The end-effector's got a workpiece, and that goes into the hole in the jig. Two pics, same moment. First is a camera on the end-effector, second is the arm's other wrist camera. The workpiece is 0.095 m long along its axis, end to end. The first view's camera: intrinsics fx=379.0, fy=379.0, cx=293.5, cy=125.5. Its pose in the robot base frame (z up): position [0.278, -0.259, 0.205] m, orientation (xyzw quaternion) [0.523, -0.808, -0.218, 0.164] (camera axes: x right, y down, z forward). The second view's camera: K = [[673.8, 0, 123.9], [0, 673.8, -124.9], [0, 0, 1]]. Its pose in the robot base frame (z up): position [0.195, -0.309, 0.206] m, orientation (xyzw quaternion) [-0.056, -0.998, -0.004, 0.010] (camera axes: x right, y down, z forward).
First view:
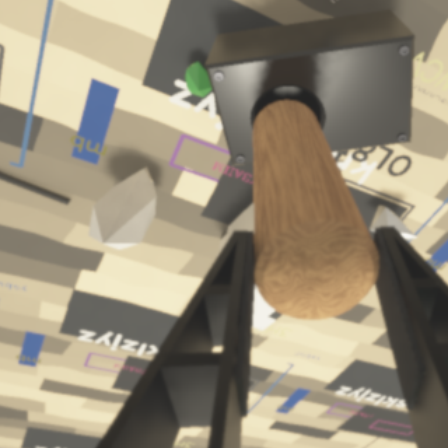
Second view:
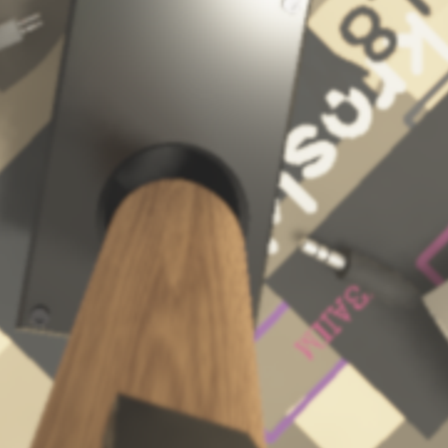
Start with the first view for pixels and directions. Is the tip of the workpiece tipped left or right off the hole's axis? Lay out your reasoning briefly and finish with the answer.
Tip at [285, 130]
50 mm back along its center line: [297, 184]
If it were straight, that would be at [288, 204]
The difference has a component of 10.3 px right
At about 2.84 px/mm, that's 10.3 / 2.84 = 3.6 mm
Its tail end leans asin(3.6 / 50) = 4° that way, so its tip points left
So: left
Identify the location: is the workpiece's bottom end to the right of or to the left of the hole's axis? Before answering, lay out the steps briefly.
Tip at [285, 130], hole at [288, 119]
Gap along the axis ≈ 9.9 mm
Pushed straight in, it lands at [285, 119]
Its miss has a component of 2.9 px left
Scale that way ≈ 2.03 px/mm
Offset = 2.9 / 2.03 = 1.4 mm
So: left
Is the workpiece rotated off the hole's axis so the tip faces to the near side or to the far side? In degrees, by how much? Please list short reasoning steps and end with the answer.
If it were straight, the workpiece would be seen about 32° from end-on
It's seen about 23° from end-on
Its tail end leans 32 - 23 = 9° to the near side, so its tip points to the far side
So: far side, 9 deg
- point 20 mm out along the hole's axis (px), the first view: [289, 141]
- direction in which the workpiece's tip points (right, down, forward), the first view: [-0.11, -0.36, 0.93]
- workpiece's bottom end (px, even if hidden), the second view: [175, 247]
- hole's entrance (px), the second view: [172, 218]
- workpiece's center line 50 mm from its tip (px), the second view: [158, 389]
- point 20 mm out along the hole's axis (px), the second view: [181, 267]
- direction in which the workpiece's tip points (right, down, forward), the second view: [0.13, 0.11, 0.99]
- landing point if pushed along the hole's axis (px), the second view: [171, 224]
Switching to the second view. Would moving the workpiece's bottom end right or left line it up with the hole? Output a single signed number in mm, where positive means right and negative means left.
0.5
